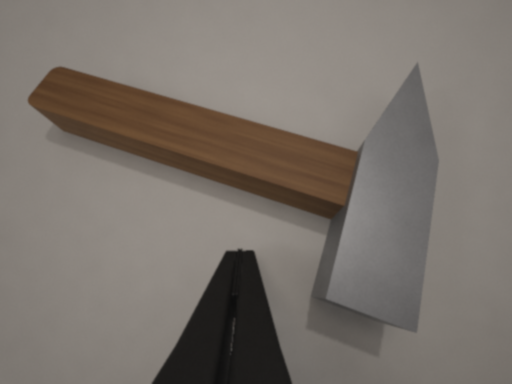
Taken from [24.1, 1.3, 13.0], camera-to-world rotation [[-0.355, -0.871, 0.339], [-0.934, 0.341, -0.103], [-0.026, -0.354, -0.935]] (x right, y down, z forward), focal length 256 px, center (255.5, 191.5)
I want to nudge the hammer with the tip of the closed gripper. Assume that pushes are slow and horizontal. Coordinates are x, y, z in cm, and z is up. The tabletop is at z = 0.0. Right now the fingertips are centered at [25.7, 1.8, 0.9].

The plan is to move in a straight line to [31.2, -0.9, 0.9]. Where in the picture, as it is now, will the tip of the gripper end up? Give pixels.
[253, 143]

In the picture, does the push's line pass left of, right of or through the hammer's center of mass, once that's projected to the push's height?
Left of it

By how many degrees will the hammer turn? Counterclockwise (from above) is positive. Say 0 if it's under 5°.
-23

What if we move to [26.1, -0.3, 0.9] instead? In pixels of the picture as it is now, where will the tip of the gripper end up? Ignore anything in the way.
[280, 234]
